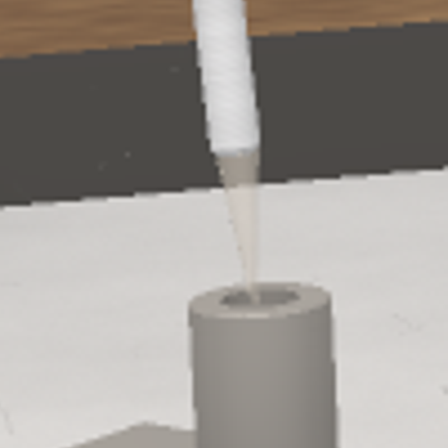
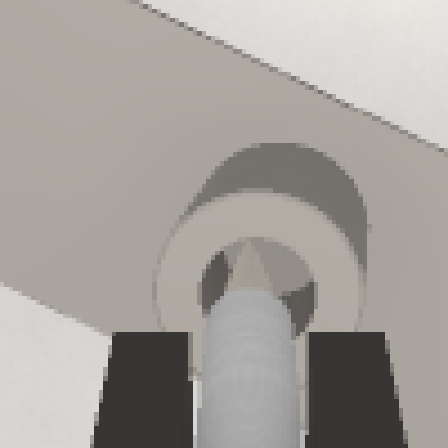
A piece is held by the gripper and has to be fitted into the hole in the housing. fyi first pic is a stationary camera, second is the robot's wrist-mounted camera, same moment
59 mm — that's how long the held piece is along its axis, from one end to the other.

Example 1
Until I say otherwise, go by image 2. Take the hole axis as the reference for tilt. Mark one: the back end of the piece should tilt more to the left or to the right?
left
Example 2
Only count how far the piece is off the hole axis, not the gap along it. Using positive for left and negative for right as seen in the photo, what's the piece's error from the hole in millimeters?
+2 mm
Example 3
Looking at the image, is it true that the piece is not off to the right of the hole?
Yes
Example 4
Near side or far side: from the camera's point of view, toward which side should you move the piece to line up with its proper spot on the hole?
Far side
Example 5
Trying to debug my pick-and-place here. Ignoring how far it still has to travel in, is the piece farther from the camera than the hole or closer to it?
Closer
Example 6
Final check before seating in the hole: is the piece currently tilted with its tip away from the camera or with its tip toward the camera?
It is tilted with its tip 1.8° toward the camera.
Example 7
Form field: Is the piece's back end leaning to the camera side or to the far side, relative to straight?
The back end leans 1.8° to the far side.
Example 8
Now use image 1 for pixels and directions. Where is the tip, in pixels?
(254, 301)
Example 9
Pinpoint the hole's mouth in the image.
(259, 298)
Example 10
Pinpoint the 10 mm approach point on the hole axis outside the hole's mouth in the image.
(256, 230)
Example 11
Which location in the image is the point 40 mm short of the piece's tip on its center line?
(220, 23)
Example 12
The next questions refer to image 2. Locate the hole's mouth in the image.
(257, 295)
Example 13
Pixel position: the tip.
(249, 248)
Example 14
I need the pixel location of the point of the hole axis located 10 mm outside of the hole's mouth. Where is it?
(247, 324)
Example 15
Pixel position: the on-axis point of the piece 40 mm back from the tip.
(249, 420)
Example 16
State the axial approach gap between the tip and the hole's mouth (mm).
1 mm
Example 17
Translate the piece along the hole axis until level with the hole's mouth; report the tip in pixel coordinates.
(249, 246)
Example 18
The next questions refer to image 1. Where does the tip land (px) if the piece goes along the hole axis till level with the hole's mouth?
(254, 306)
